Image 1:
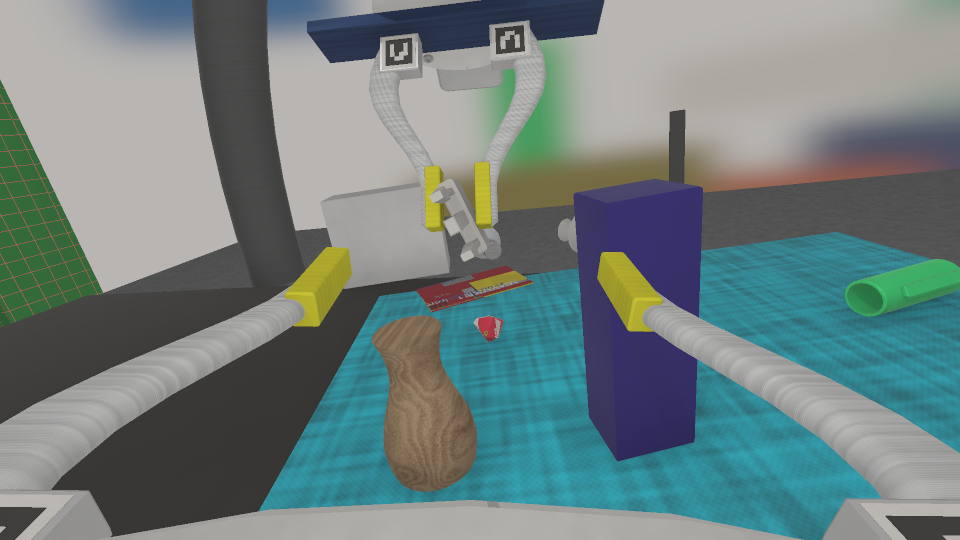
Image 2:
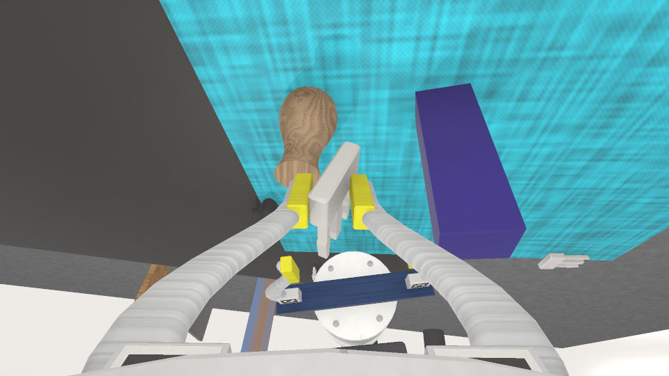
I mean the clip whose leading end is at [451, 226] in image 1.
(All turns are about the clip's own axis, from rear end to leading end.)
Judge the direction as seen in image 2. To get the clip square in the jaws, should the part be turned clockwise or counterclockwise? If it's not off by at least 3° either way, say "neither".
counterclockwise
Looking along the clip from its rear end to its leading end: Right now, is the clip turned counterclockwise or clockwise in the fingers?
clockwise
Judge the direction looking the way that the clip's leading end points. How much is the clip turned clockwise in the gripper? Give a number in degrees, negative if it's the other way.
+23.0
